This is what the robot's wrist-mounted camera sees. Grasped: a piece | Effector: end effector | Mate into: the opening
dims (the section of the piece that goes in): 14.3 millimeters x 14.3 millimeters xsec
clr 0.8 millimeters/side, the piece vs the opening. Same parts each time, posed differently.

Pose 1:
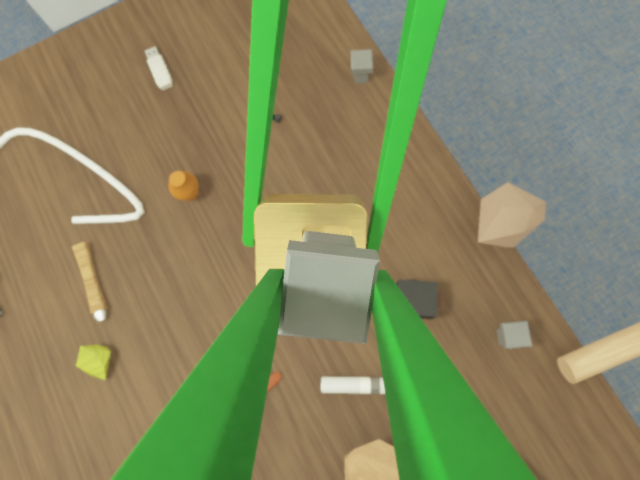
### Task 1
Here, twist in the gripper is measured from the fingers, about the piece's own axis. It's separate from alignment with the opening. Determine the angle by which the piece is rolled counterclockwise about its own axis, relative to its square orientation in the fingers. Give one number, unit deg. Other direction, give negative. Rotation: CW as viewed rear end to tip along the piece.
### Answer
-6
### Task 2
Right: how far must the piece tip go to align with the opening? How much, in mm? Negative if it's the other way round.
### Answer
-0.1
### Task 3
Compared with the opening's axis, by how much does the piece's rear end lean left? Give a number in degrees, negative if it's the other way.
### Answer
-1

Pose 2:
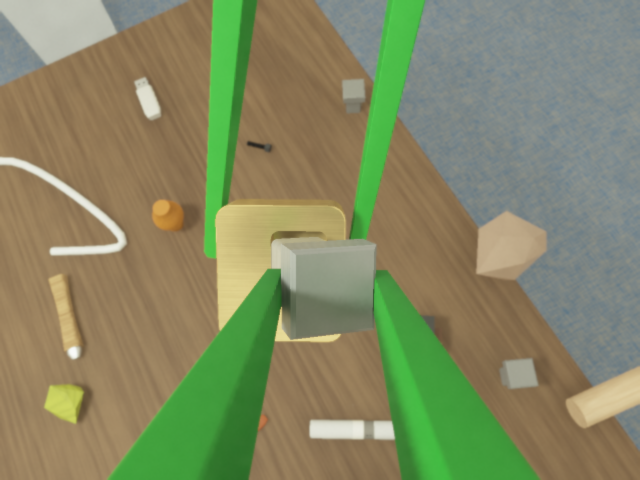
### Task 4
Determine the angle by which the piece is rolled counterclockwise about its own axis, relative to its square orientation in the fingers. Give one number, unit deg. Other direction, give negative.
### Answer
0
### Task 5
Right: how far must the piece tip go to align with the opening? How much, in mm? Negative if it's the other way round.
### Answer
0.1
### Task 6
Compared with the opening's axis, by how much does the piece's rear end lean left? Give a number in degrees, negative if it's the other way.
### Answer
-20

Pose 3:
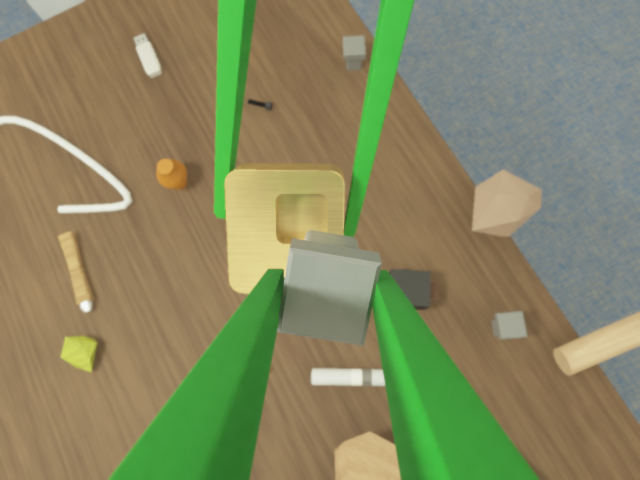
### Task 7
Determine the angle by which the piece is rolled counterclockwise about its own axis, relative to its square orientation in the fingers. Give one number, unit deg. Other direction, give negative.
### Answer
-9
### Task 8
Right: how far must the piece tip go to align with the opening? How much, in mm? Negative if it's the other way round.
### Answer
-8.3
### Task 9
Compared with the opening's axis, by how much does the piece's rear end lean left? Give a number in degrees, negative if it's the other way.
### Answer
0

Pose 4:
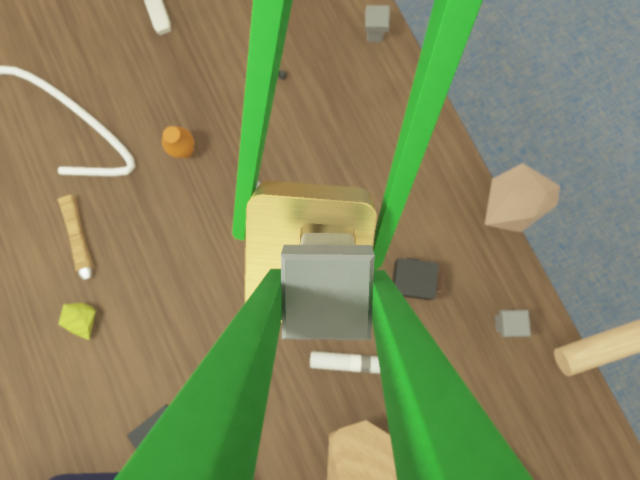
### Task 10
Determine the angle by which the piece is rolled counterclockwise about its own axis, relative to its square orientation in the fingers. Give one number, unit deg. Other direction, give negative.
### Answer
0
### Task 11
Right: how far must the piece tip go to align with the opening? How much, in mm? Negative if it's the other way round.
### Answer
-0.2
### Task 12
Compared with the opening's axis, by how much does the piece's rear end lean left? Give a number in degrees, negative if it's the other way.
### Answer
-1

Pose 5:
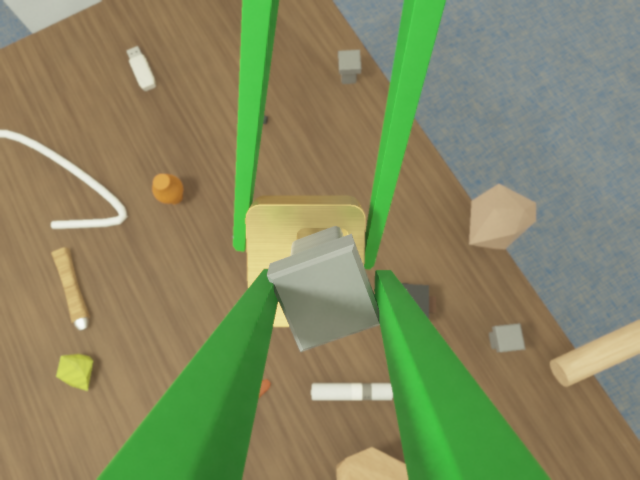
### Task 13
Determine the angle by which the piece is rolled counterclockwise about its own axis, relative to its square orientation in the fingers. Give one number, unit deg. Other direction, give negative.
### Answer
21
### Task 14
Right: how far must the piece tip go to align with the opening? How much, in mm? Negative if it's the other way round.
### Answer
-0.3

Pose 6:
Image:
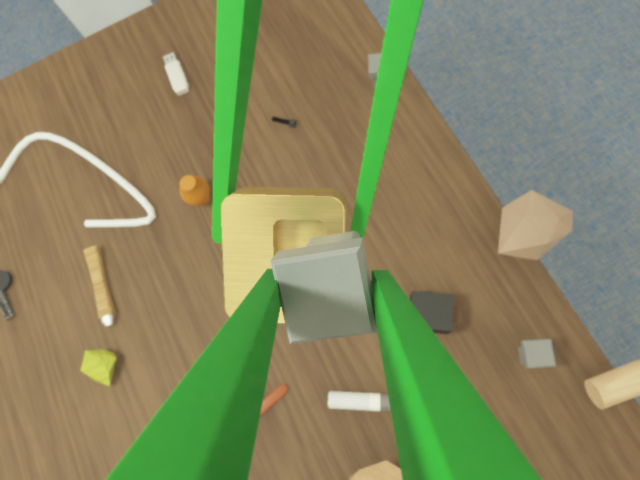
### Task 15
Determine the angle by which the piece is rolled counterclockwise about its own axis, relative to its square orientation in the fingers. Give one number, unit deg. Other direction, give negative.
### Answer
12
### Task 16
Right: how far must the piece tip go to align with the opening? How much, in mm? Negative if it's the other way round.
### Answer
-11.5
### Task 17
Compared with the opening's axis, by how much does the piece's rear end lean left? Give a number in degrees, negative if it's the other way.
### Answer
3

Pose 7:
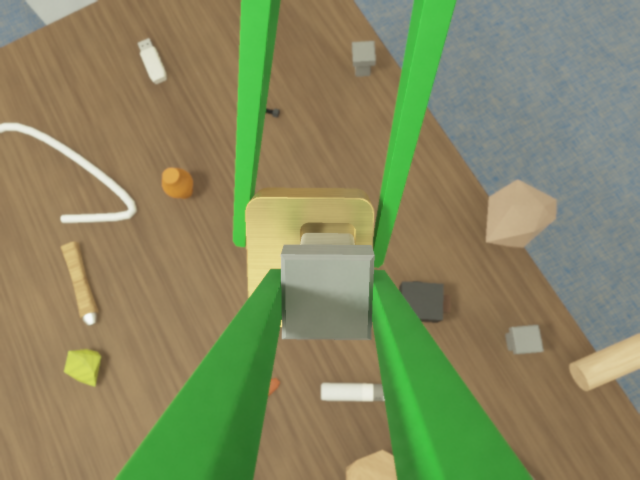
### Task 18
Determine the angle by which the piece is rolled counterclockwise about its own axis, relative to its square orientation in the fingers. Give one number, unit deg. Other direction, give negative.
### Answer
0
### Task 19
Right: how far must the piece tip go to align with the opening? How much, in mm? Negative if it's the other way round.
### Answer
0.0
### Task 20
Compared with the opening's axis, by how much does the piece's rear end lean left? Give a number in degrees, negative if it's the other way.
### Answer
0

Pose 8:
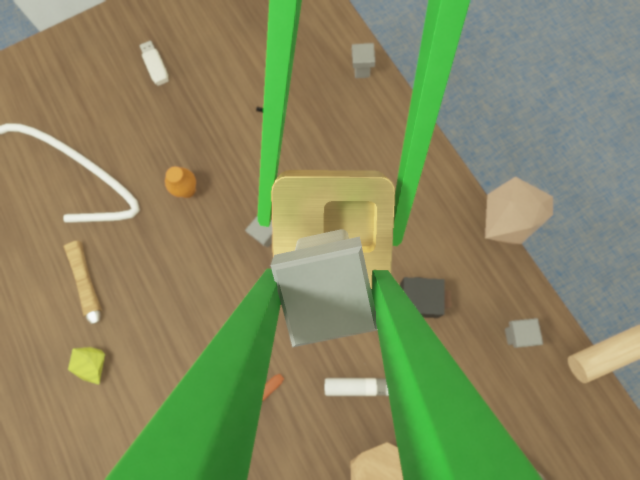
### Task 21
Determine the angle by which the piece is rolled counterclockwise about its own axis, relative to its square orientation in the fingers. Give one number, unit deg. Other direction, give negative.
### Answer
13
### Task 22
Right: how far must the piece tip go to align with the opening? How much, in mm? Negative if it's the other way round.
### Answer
7.3
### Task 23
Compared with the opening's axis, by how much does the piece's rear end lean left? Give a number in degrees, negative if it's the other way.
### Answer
1
